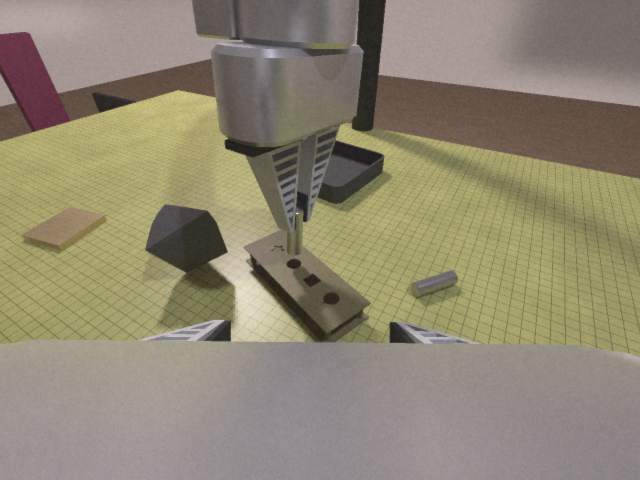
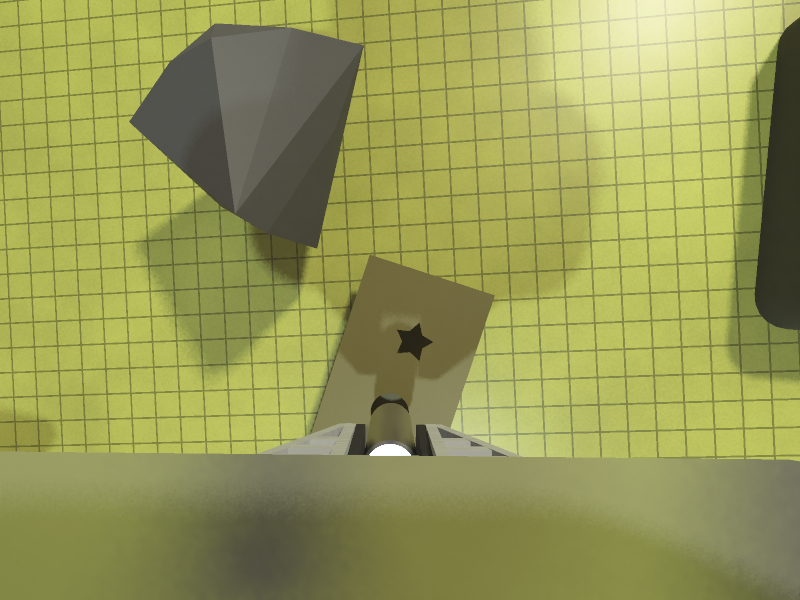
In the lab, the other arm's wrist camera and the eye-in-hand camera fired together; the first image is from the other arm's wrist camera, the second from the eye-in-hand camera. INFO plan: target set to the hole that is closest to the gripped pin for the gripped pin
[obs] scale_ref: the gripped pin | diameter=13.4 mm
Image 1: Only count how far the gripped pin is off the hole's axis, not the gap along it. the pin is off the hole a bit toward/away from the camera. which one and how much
away, 1.3 mm
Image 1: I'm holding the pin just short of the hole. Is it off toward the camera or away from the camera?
It's off away from the camera.
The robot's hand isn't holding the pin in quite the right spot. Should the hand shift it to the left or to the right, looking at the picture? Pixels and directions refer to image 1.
It should shift it to the left.
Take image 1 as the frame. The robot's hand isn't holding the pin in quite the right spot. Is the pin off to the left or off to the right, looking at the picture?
It's off to the right.
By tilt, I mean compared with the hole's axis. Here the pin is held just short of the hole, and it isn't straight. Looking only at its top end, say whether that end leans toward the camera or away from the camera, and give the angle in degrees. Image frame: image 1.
Away from the camera, 4°
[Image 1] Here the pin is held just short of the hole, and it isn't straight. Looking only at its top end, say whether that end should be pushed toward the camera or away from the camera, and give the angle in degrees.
Toward the camera, 4°
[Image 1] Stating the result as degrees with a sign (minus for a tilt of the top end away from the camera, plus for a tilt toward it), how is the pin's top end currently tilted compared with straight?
-4°
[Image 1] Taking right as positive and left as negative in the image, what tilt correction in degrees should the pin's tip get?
3°
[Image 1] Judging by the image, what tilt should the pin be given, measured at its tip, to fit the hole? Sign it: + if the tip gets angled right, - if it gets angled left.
3°
